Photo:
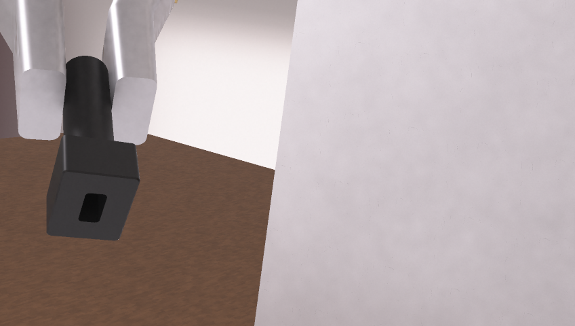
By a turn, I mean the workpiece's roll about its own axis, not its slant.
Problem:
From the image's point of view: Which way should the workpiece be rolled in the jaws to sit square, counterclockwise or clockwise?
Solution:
counterclockwise
